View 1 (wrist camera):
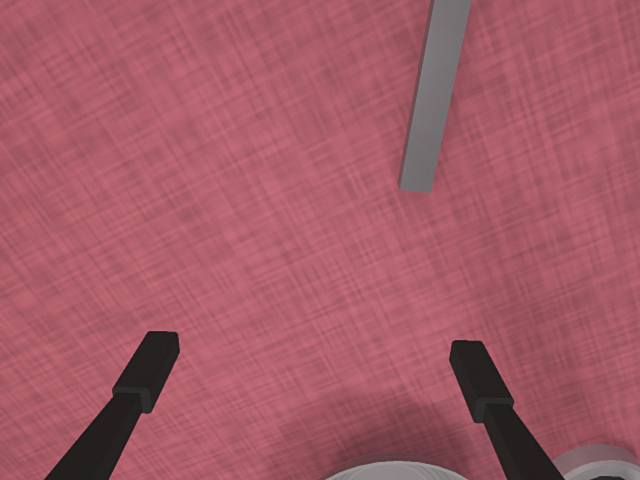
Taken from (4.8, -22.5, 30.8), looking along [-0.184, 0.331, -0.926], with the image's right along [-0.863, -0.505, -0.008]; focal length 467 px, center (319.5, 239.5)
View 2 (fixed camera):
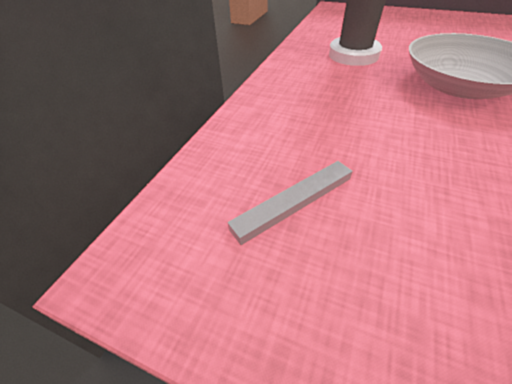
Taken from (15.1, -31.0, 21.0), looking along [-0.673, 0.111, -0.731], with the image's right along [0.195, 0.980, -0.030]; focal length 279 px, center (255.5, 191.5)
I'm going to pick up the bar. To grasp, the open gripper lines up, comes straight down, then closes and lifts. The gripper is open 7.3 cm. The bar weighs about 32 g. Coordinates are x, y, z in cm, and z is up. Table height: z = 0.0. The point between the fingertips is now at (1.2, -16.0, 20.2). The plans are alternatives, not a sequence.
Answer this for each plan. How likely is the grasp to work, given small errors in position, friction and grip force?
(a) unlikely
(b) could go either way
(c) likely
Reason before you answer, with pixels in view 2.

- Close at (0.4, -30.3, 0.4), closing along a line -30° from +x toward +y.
Open fingertips: (223, 266) and (252, 201)
Their height above the table: 0.4 cm
Way in: clear.
The fingers overlap it by 0.9 cm from their tips.
They meet a corner or a slope.
That's too steep for friction to hold.
Answer: a

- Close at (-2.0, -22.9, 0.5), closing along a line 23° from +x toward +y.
Open fingertips: (285, 176) and (336, 220)
Their height above the table: 0.5 cm
Way in: clear.
The fingers overlap it by 0.8 cm from their tips.
Width at the pads: 2.0 cm
Once gripped, the pads press on it head-on.
Weight: about 32 g
Center of mass: (294, 198), 1.5 cm horizontally from the middle of where it's gripped
The pads can hold that.
Answer: c
